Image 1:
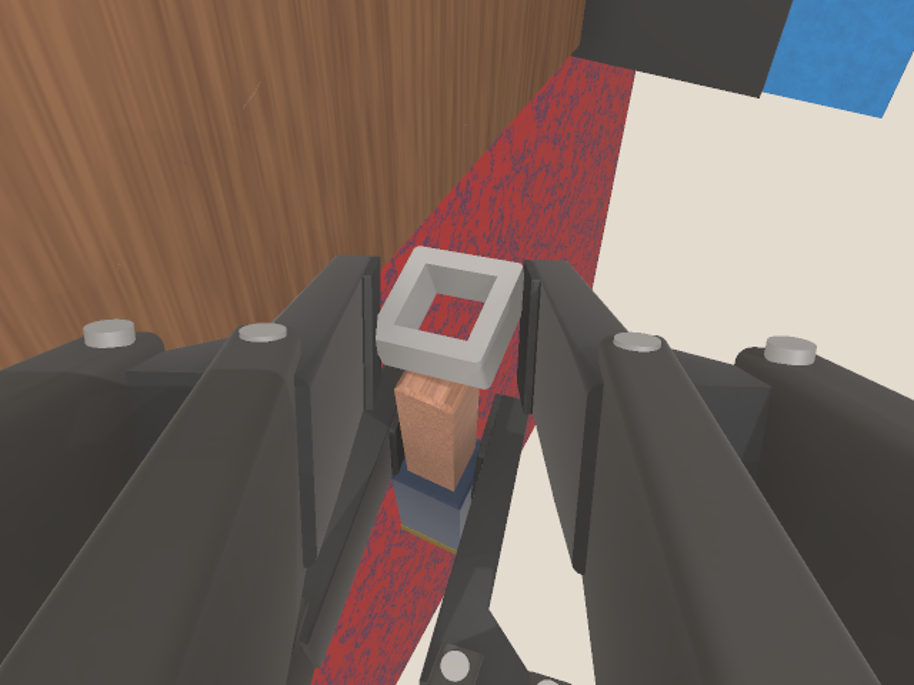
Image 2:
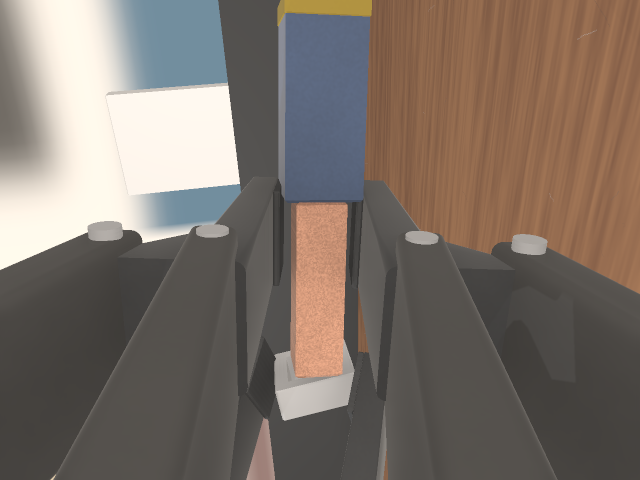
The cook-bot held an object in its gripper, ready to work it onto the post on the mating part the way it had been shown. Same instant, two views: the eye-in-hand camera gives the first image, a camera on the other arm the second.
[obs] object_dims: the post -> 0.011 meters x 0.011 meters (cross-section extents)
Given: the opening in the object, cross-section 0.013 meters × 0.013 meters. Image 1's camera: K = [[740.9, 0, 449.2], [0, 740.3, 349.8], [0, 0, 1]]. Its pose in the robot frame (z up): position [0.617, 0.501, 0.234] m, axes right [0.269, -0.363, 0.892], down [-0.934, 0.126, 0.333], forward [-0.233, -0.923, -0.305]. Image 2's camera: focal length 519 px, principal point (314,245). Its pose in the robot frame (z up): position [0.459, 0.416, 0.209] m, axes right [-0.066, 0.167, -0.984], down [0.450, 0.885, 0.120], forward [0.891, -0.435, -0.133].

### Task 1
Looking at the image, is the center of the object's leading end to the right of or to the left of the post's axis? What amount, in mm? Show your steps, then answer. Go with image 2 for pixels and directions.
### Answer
Leading end at (311,362), post at (315,367)
Gap along the axis ≈ 2.5 mm
Pushed straight on, it lands at (311,353)
Its miss has a component of 4.0 px left
Scale that way ≈ 4.02 px/mm
Offset = 4.0 / 4.02 = 1.0 mm
Answer: Left, 1.0 mm
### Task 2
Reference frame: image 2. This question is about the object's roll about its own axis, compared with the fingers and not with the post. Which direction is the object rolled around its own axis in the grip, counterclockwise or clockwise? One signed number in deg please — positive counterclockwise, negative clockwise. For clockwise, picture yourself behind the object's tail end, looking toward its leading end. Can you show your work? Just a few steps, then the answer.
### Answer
Across its leading end, its midline runs from (274,371) to (349,353)
Square in the fingers, that would run from (276,364) to (348,360)
So it's rolled about 22° clockwise
Answer: -22
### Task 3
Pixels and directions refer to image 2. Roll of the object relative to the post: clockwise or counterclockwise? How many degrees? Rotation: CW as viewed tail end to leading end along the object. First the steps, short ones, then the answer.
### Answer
Across its leading end, its midline runs from (274,371) to (349,353)
Matched to the post, that would run from (274,373) to (348,352)
So it's rolled about 3° counterclockwise
Answer: Counterclockwise, 3 degrees
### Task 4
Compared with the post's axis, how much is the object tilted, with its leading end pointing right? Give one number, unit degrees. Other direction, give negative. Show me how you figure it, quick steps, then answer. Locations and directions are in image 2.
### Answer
Leading end at (311,362)
10 mm back along its center line: (319,396)
If it were straight, that would be at (311,397)
The difference has a component of 8.8 px right
At about 3.82 px/mm, that's 8.8 / 3.82 = 2.3 mm
Its tail end leans asin(2.3 / 10) = 13° that way, so its leading end points left
Answer: -13
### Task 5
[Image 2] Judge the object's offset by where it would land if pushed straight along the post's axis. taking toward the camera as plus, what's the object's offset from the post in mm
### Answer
-7.5 mm
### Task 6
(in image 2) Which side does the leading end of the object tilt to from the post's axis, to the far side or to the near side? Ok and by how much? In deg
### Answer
Near side, 2 degrees
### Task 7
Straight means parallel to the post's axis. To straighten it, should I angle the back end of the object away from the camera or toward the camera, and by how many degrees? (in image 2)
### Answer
Toward the camera, 2 degrees
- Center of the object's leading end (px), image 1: (456,329)
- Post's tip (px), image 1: (437,372)
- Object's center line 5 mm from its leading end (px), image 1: (449,311)
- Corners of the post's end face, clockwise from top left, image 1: (425,341), (473,361), (450,405), (401,384)
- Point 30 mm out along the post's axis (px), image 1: (432,268)
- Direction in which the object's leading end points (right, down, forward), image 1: [0.22, 0.56, 0.80]
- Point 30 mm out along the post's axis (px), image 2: (313,474)
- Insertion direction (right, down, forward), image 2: [0.02, -0.97, -0.24]
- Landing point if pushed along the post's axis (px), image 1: (456,336)
